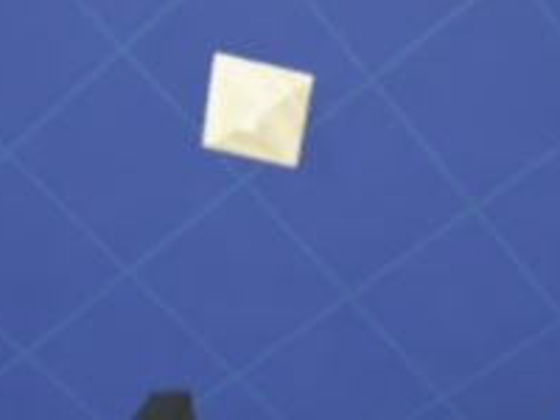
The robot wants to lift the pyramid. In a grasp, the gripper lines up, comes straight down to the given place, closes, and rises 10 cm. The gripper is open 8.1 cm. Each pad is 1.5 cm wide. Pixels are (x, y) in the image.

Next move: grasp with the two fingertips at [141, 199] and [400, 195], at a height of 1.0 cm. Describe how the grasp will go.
The fingers miss it, and close on air.
